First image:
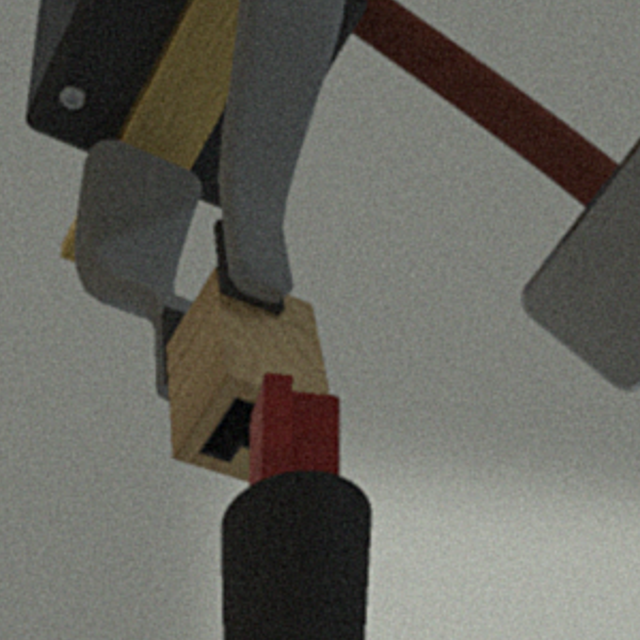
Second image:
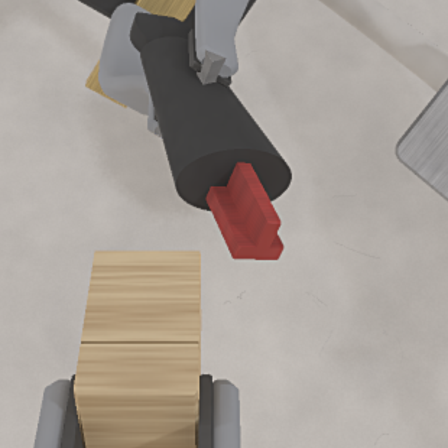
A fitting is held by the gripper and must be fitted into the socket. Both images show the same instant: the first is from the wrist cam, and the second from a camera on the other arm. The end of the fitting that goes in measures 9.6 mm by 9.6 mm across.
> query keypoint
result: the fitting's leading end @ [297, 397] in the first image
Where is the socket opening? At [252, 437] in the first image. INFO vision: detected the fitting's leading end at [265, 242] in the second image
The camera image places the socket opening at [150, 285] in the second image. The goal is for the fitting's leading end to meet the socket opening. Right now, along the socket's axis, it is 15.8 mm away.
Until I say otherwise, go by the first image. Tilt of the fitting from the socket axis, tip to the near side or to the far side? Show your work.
If it were straight, the fitting would be seen about 41° from end-on
It's seen about 57° from end-on
Its tail end leans 57 - 41 = 16° to the far side, so its tip points to the near side
Answer: Near side
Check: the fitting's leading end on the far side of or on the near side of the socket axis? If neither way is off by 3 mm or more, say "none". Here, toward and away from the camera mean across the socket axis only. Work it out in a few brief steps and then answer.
The first image: tip at [297, 397], socket at [252, 437]
The second image: tip at [265, 242], socket at [150, 285]
Let g be the gap along the axis, d the offset away from the first image's camera, and s the offset to the right in the first image
s ≈ 6.4 mm
In the first image it looks -4.1 mm out along the axis: 0.67 g + 0.74 d - 0.02 s = -4.1
In the second image it looks 20.4 mm across the axis (right is positive): -0.88 d + 0.48 s = 20.4
Solving: g = 15.8 mm, d = -19.7 mm
Answer: Near side
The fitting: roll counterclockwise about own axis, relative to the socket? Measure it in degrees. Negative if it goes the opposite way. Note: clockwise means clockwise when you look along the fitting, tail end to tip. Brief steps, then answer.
Across its tip, its midline runs from [259, 393] to [335, 401]
Matched to the socket, that would run from [263, 386] to [330, 408]
So it's rolled about 20° counterclockwise
Answer: 20
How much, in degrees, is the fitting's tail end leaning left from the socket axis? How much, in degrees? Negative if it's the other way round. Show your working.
Tip at [297, 397]
20 mm back along its center line: [295, 549]
If it were straight, that would be at [318, 518]
The difference has a component of 26.5 px left
At about 9.24 px/mm, that's 26.5 / 9.24 = 2.9 mm
Its tail end leans asin(2.9 / 20) = 8° that way, so its tip points right
Answer: 8
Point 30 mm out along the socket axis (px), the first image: [273, 604]
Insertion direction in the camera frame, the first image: [-0.16, -0.63, 0.76]
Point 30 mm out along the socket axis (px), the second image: [159, 167]
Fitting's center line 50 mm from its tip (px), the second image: [187, 86]
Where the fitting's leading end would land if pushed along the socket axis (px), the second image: [270, 309]
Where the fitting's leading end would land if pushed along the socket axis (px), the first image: [284, 318]
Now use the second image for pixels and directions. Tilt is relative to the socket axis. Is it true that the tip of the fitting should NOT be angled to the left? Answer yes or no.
no
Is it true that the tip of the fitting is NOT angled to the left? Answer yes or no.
yes
